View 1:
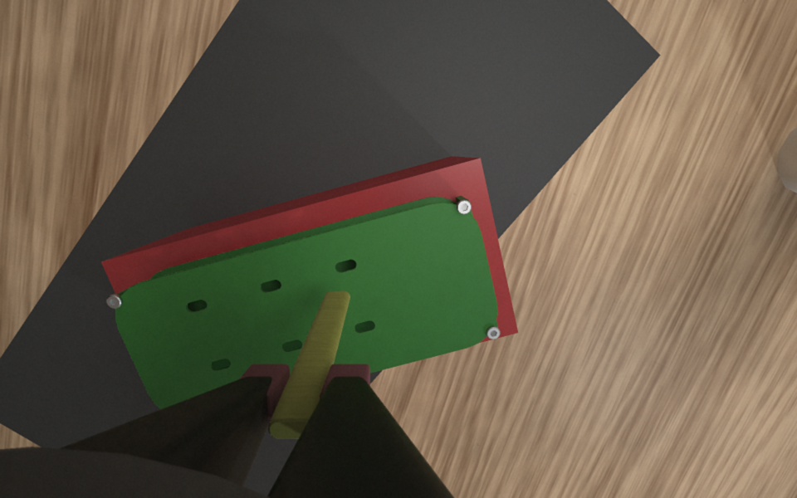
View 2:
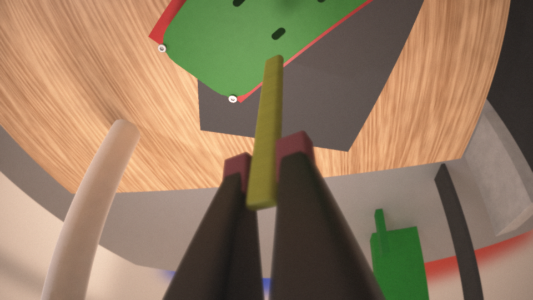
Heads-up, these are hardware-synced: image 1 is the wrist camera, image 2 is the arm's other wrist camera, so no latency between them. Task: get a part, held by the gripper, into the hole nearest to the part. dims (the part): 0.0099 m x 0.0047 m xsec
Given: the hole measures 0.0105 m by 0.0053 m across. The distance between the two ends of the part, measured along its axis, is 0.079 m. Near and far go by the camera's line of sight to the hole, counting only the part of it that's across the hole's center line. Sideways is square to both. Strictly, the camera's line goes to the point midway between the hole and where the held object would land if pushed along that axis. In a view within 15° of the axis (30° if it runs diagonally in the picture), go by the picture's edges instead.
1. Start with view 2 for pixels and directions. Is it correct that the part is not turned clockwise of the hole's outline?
No
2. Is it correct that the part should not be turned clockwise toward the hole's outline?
Yes
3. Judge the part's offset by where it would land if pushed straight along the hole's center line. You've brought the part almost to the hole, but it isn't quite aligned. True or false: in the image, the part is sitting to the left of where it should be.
True
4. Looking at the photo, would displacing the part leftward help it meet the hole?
No
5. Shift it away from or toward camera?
Away
